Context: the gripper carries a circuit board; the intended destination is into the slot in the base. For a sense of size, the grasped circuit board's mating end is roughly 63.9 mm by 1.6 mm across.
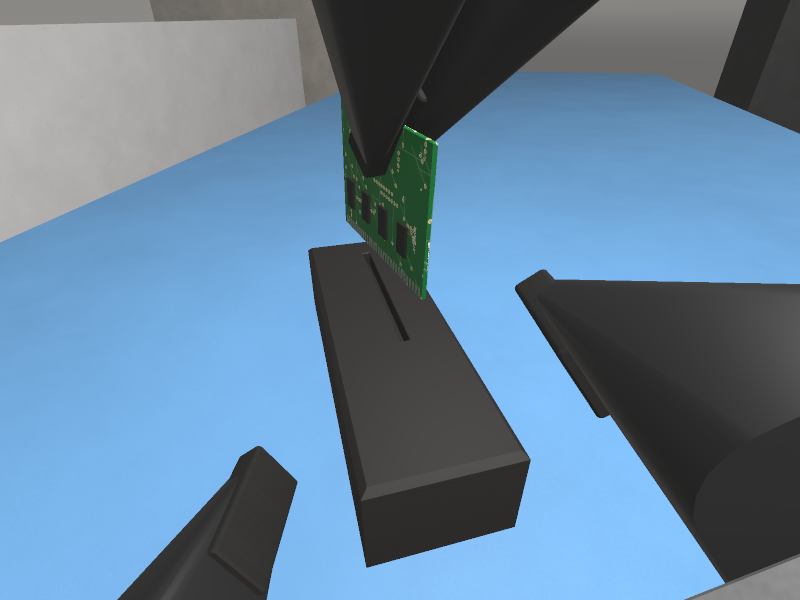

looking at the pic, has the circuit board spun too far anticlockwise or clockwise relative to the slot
anticlockwise
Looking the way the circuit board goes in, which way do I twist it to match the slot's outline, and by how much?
Clockwise, 13°
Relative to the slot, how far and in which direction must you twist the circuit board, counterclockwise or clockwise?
Twist it 13° clockwise.
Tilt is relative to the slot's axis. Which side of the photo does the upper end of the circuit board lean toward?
The right.
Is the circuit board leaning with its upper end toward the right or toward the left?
Its upper end is leaning toward the right.
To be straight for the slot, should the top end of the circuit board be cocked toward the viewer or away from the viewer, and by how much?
Away from the viewer, 3°
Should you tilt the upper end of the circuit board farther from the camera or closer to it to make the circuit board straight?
farther
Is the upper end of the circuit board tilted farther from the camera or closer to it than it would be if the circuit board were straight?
closer
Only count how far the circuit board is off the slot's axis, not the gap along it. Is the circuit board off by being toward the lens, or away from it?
Away from the lens, 5 mm.
